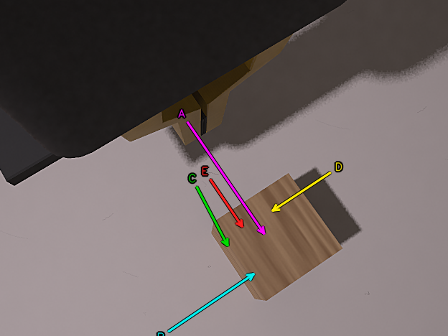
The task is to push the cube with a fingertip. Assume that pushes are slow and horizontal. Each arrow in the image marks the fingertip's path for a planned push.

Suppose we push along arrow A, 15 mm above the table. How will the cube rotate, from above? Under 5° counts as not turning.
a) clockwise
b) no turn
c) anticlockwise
b
